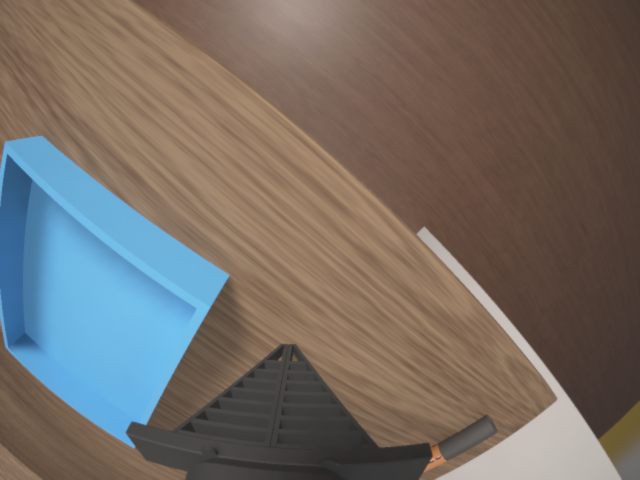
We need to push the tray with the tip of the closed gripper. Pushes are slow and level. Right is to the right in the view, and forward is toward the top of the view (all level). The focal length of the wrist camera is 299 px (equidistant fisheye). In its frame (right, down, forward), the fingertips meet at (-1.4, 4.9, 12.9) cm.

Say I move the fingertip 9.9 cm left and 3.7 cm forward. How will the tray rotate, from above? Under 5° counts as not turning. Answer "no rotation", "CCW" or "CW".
CCW
